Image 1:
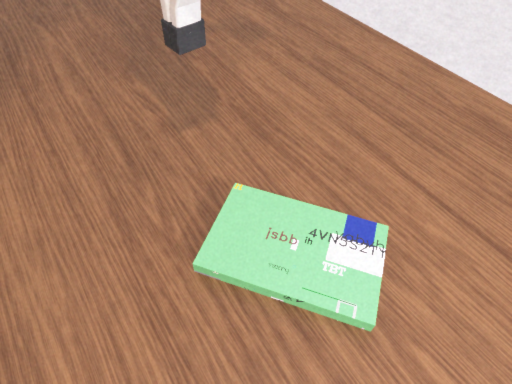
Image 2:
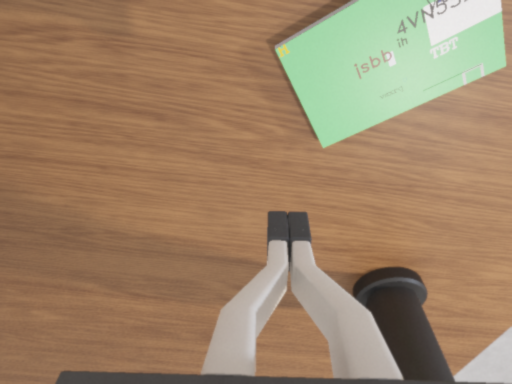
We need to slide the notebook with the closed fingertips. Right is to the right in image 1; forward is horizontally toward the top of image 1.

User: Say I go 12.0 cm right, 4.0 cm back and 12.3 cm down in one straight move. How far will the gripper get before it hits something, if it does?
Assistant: All the way
